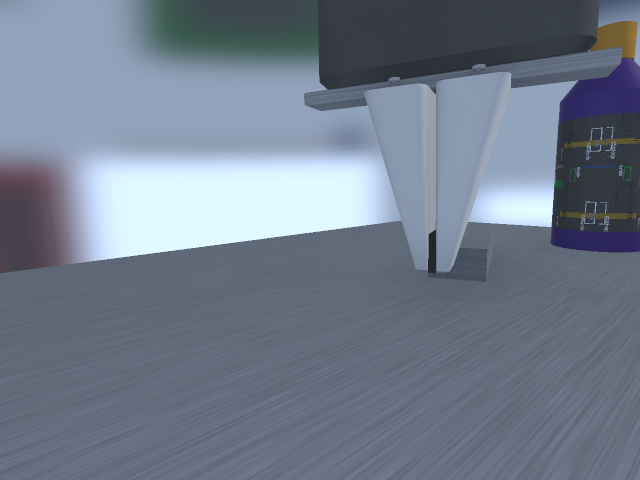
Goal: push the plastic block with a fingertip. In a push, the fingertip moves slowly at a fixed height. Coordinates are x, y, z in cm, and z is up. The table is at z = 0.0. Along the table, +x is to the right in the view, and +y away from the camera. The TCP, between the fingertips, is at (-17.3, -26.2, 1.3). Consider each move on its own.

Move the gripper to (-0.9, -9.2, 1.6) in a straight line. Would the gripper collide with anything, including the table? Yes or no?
Yes

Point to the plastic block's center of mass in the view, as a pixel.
(464, 250)

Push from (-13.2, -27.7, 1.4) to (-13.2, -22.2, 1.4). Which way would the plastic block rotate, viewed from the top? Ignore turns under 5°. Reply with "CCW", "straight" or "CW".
CW

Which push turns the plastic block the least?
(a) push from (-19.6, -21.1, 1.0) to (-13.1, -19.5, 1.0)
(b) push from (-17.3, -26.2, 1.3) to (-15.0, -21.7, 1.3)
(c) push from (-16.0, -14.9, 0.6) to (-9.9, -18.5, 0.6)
(b)

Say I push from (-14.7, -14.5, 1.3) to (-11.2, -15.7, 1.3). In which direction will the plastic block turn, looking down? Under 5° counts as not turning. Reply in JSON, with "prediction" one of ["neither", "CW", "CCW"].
{"prediction": "CW"}

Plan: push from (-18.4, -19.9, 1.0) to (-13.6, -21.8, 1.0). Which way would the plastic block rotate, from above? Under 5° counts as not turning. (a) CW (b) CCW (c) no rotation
b

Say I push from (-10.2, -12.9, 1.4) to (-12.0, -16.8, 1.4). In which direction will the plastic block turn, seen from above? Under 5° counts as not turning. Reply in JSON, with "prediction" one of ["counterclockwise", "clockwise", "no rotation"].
{"prediction": "no rotation"}

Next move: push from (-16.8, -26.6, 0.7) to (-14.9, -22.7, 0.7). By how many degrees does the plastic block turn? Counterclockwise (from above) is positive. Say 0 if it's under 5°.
0
